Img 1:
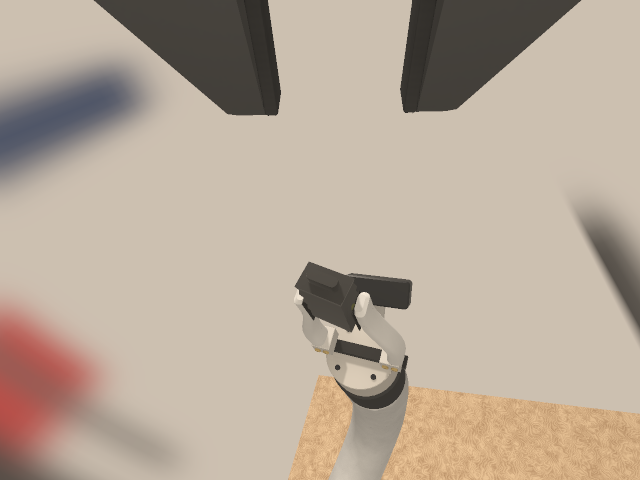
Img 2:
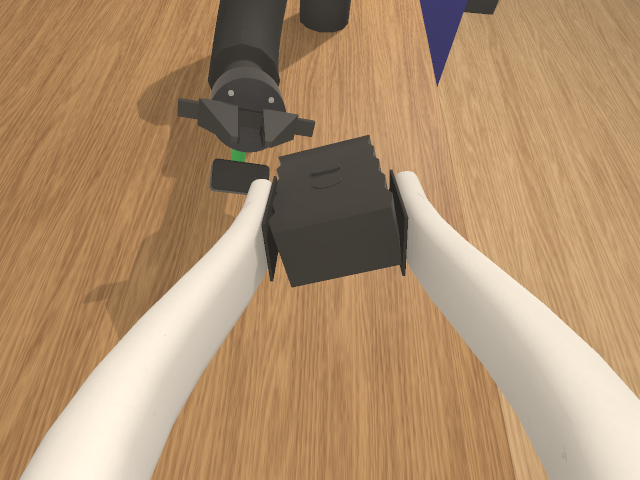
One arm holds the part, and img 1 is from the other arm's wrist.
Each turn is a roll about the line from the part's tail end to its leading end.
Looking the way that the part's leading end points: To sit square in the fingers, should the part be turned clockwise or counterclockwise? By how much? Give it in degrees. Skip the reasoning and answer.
Clockwise, 10°
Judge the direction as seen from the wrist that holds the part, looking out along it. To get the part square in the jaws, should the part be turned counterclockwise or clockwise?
Clockwise
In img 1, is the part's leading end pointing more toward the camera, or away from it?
Toward
